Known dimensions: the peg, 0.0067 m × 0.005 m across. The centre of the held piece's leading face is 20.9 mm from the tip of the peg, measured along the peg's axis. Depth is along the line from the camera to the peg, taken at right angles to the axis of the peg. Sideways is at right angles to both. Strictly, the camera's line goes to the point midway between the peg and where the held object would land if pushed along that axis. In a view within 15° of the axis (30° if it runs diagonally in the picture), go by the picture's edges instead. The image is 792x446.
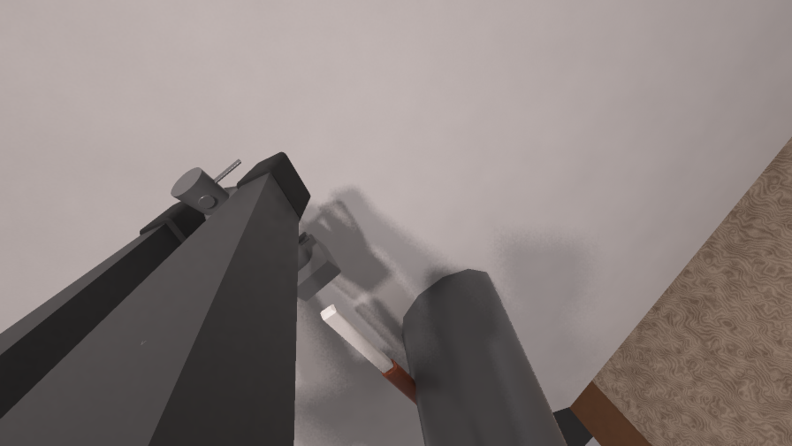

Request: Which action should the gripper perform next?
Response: Swing the held piece's tail end 7° toward the top of the picture and 6° away from the viewer, pivoting on its leading end. Turn it 3° clockwise, as seen from its tail end. Shift the held piece 7.4 mm toward the bottom of the picture and 1.9 mm away from the viewer. Then push it straight on.
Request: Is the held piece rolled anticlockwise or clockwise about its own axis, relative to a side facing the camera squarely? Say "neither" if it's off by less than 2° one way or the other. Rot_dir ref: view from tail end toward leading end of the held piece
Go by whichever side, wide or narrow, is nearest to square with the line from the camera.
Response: clockwise
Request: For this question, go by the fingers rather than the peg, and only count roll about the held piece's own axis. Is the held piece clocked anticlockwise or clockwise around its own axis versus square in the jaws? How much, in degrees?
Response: 18° anticlockwise
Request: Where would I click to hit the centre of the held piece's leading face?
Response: (315, 272)
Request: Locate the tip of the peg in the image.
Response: (326, 310)
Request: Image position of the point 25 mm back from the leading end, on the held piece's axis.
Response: (273, 243)
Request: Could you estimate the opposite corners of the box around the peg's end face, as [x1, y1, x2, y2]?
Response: [321, 305, 332, 316]
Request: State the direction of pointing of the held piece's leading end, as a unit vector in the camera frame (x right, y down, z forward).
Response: [0.40, 0.49, 0.78]
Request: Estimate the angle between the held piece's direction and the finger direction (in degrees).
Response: 61
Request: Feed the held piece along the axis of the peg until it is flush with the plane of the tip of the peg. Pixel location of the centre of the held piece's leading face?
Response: (341, 299)
